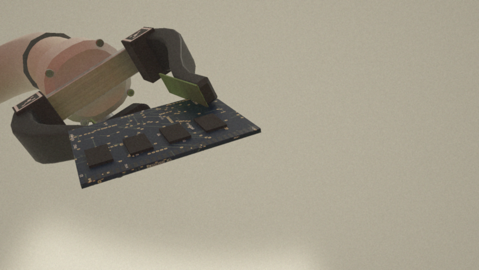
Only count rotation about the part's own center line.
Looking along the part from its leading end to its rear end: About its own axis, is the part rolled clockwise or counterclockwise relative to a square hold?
clockwise
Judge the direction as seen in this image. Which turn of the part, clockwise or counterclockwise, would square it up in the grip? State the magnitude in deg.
17.0° counterclockwise
